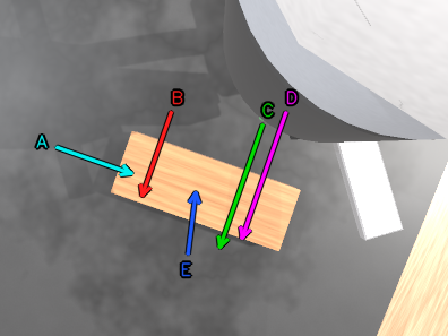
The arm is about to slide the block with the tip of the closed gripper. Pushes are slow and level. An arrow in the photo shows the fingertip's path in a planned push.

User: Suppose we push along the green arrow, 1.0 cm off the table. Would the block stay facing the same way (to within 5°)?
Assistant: No.
